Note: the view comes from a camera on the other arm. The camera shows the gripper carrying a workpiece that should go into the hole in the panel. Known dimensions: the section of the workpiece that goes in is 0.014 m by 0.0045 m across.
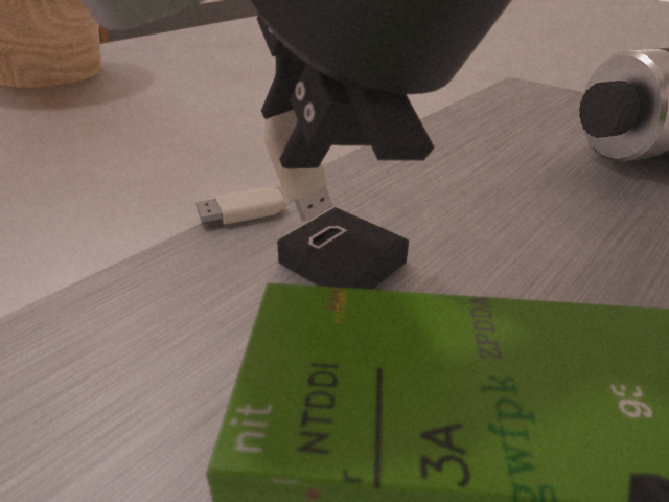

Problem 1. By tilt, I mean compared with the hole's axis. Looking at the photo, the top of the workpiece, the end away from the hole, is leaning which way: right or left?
left
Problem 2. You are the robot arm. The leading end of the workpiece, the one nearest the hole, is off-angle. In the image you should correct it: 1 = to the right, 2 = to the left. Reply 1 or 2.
2
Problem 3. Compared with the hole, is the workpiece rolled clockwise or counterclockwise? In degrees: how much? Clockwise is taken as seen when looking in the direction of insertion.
Clockwise, 2.7°
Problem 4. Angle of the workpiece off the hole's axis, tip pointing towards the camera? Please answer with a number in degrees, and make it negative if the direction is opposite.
16.1
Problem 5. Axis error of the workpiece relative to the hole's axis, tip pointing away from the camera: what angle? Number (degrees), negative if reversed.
-16.1
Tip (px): (316, 213)
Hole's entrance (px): (325, 235)
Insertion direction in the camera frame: [-0.01, 0.82, 0.57]
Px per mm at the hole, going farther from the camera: 1.4
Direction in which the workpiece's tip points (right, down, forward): [0.33, 0.89, 0.31]
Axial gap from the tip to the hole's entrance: 10 mm
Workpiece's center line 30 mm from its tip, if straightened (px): (315, 137)
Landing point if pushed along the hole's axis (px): (316, 237)
